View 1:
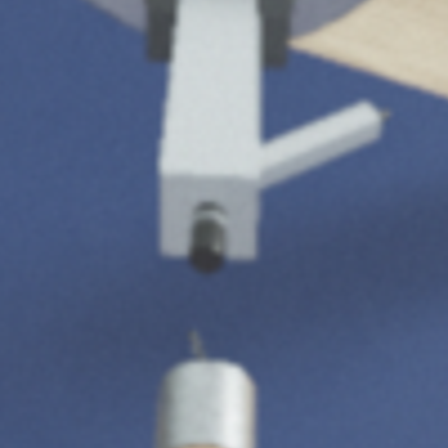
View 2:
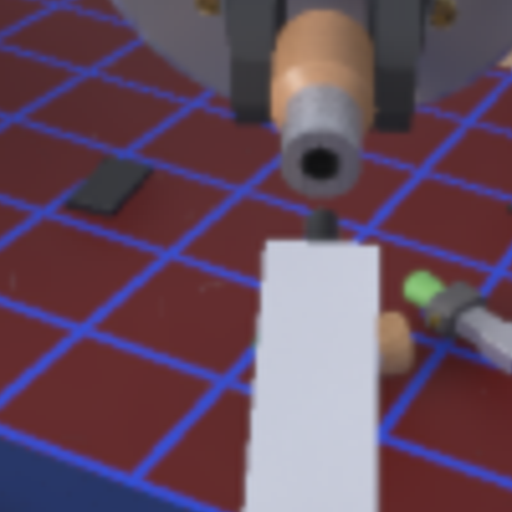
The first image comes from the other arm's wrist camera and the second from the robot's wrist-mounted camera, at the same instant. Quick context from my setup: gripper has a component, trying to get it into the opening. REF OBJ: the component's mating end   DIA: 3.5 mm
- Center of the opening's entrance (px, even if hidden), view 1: (206, 393)
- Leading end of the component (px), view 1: (206, 260)
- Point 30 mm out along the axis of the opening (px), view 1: (213, 184)
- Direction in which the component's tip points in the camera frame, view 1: [0.05, 0.59, -0.81]
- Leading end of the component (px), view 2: (322, 221)
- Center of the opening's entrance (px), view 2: (320, 164)
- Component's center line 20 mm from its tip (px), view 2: (316, 385)
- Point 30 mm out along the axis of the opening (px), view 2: (313, 360)
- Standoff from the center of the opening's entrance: 14 mm
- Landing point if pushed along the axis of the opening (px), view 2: (325, 138)
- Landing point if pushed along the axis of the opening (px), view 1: (202, 369)
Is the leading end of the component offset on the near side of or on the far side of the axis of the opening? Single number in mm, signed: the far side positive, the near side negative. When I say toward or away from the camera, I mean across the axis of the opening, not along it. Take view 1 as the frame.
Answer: -3
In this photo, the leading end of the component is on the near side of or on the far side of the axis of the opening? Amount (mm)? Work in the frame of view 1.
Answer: Near side, 3 mm
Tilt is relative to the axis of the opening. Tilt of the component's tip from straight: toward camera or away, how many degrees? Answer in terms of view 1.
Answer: Toward, 7°
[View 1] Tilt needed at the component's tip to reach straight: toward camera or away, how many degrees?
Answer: Away, 7°
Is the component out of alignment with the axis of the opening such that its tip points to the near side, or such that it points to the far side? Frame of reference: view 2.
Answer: Near side
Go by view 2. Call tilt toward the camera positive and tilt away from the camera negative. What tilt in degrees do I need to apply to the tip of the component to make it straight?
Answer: -7°
